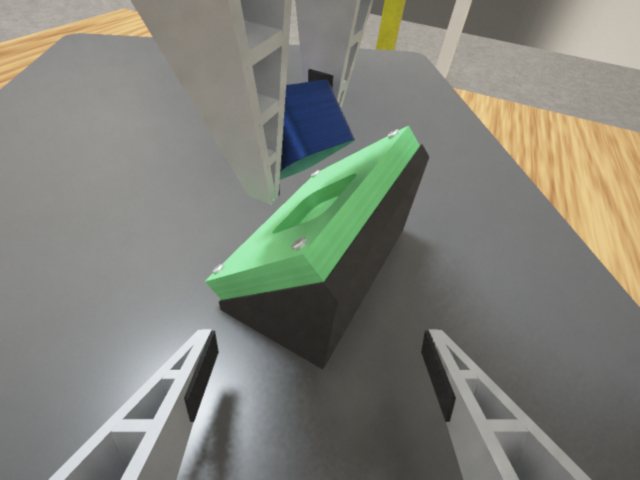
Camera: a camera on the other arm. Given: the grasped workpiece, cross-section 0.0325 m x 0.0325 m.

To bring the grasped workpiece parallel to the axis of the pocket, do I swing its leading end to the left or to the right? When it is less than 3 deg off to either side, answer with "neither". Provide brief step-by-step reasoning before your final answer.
Leading end at (304, 164)
10 mm back along its center line: (292, 139)
If it were straight, that would be at (288, 141)
The difference has a component of 4.6 px to the right
At about 2.81 px/mm, that's 4.6 / 2.81 = 1.6 mm
Its back end leans asin(1.6 / 10) = 9° that way, so its leading end points to the left
Answer: right

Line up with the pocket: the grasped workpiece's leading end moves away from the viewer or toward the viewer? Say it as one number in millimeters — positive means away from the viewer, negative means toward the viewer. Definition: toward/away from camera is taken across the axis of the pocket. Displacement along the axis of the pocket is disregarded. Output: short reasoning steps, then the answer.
Leading end at (304, 164), pocket at (313, 203)
Gap along the axis ≈ 15.9 mm
Pushed straight in, it lands at (328, 200)
Its miss has a component of 5.6 px toward the viewer
Scale that way ≈ 0.57 px/mm
Offset = 5.6 / 0.57 = 9.8 mm
Answer: 9.8

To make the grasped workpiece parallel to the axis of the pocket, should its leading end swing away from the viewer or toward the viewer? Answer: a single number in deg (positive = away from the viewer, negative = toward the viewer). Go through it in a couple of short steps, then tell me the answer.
If it were straight, the grasped workpiece would be seen about 84° from end-on
It's seen about 96° from end-on
Its back end leans 96 - 84 = 12° away from the viewer, so its leading end points toward the viewer
Answer: 12

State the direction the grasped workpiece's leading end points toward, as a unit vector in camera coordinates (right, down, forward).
[0.43, 0.90, 0.11]

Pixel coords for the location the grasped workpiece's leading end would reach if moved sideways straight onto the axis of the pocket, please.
(290, 170)

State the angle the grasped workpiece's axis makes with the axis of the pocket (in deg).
15
